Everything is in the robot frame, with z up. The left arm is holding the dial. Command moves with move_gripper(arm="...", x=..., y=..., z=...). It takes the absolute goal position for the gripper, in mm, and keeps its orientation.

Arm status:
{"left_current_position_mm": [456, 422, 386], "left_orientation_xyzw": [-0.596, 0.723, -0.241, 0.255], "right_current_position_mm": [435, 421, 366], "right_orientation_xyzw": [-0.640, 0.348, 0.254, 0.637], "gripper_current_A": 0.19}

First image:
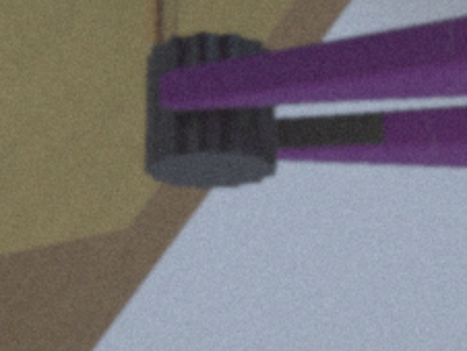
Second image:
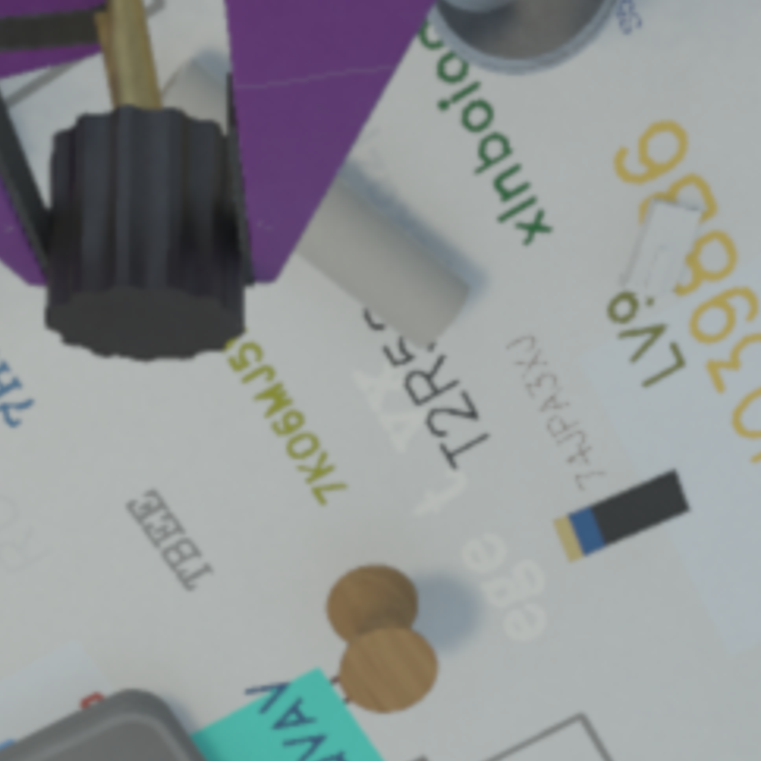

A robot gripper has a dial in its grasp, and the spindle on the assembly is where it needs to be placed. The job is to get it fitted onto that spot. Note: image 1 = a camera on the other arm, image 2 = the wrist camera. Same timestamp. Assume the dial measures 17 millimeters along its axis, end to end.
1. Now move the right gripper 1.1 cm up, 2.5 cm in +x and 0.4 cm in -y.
move_gripper(arm="right", x=460, y=417, z=377)
